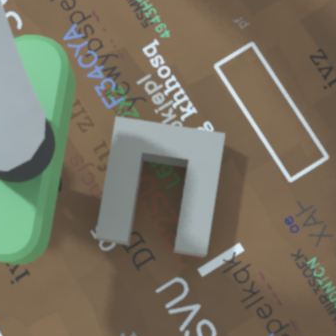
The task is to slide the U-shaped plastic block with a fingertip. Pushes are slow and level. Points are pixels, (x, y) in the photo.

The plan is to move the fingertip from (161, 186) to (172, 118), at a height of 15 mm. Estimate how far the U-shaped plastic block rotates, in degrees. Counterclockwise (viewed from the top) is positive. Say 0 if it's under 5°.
0
